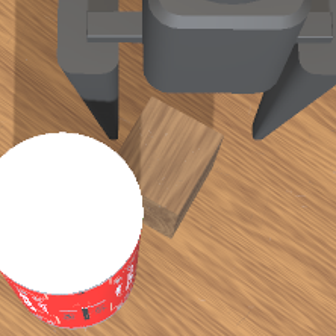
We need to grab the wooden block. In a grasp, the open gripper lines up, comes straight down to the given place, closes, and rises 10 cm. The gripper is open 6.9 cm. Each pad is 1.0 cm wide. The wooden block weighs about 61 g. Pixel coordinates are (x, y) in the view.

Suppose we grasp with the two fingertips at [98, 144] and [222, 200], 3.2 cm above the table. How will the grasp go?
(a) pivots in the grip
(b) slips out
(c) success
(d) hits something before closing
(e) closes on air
c
